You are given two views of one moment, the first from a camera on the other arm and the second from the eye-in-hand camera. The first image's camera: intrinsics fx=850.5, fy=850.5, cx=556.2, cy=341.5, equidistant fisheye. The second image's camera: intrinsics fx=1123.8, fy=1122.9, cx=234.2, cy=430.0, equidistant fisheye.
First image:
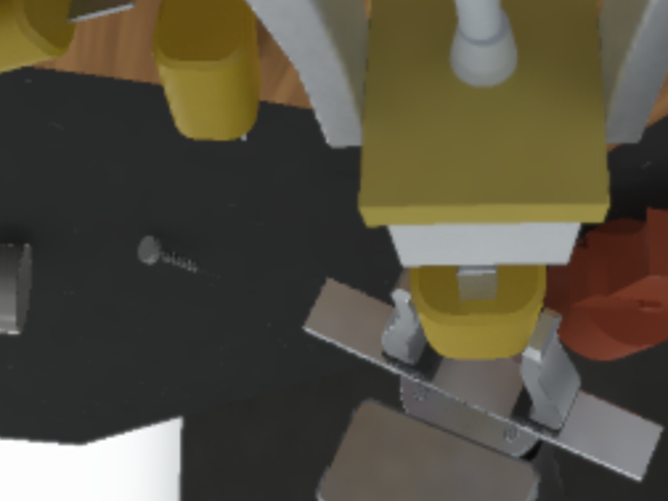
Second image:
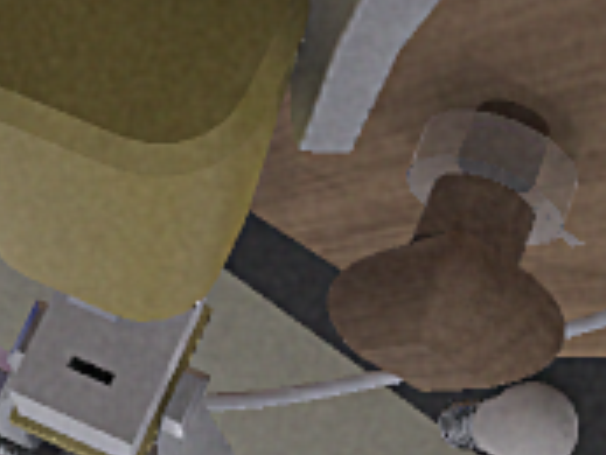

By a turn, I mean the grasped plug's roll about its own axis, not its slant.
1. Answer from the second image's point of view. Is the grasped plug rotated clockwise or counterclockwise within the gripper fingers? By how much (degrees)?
clockwise, 25.5°
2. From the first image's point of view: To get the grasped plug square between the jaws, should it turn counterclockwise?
no
